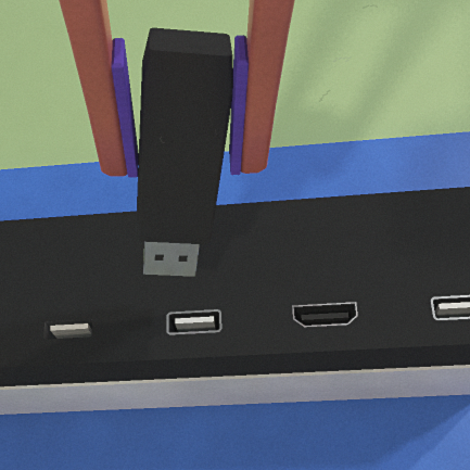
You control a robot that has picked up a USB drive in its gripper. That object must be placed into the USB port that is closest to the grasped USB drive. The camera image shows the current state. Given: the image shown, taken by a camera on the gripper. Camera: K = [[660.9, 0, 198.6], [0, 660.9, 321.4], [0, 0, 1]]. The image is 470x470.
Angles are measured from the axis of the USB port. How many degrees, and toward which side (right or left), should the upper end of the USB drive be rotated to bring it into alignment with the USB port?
17° to the left
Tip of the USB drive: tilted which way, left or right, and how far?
17° to the left
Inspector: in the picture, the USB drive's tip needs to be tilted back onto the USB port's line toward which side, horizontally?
Right
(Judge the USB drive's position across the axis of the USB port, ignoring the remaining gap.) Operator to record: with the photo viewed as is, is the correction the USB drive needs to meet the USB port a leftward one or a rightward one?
Rightward
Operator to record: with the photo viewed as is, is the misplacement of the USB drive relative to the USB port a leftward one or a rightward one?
Leftward
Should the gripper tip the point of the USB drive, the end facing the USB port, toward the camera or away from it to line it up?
Away from it
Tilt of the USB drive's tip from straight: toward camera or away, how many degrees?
Toward, 15°
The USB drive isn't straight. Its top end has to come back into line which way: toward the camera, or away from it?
toward
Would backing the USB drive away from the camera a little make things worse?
Yes
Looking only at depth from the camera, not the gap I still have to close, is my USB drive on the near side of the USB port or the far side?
It's on the far side.
